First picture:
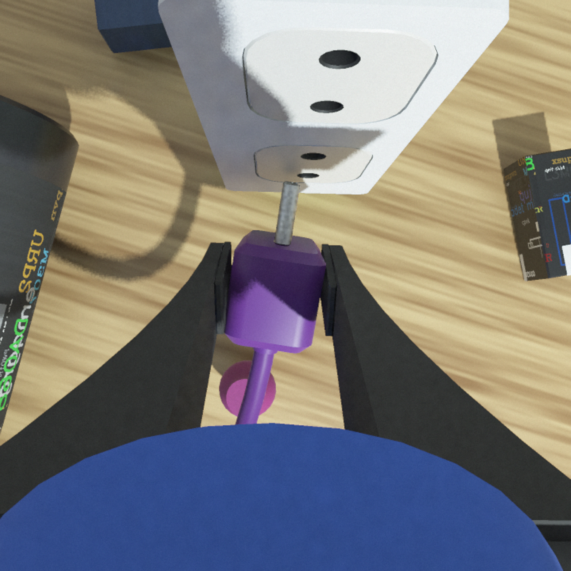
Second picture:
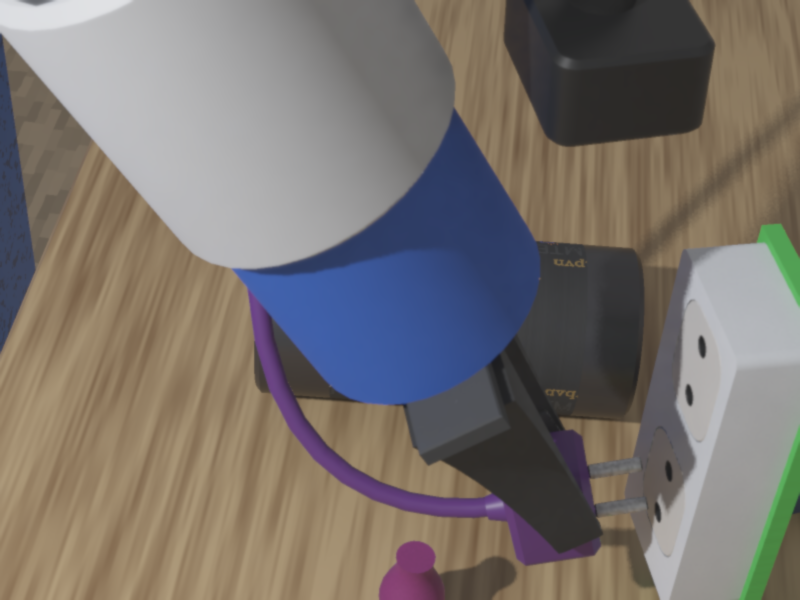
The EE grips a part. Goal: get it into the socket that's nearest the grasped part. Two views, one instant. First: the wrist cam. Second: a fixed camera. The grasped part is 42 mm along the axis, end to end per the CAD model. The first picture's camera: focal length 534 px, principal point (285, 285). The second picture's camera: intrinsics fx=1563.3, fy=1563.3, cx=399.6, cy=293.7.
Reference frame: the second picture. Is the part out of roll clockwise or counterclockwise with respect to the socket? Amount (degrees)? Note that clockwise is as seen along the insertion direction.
counterclockwise, 0.3°
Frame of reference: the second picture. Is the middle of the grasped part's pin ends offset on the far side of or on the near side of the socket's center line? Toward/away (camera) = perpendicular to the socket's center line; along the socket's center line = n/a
far side
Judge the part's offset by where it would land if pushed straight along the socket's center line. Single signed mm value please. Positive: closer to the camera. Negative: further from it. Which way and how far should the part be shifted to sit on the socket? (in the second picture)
4.2
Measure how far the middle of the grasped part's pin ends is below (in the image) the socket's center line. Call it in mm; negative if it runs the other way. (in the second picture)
-3.0
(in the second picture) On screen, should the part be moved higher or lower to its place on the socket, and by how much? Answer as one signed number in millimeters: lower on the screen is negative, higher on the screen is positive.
-3.0 mm
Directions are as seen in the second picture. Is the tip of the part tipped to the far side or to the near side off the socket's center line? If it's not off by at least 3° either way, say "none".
near side
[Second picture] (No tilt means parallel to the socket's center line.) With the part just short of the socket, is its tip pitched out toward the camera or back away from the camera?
Out toward the camera
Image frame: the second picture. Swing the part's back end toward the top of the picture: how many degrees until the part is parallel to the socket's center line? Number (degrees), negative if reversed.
2.8
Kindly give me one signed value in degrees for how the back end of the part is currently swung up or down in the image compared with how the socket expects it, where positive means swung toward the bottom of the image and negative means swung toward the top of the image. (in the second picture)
+2.8°
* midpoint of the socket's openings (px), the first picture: (310, 166)
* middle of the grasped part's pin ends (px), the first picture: (291, 182)
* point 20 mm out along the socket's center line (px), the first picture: (309, 241)
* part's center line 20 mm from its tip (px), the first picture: (280, 255)
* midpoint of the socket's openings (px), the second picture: (663, 491)
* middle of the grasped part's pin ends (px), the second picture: (644, 483)
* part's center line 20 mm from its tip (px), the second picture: (578, 493)
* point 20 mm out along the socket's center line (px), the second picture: (598, 498)
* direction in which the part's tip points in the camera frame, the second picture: [0.98, -0.17, -0.10]
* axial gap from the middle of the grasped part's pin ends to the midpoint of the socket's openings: 4.0 mm
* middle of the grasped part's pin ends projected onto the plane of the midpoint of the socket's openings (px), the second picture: (657, 482)
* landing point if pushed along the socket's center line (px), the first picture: (291, 167)
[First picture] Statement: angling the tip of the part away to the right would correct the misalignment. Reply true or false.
false
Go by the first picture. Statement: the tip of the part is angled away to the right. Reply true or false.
true
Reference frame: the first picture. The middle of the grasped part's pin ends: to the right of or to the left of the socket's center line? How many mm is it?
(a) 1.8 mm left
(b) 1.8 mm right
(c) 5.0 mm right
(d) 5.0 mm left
d
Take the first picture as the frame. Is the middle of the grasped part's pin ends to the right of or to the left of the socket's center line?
left
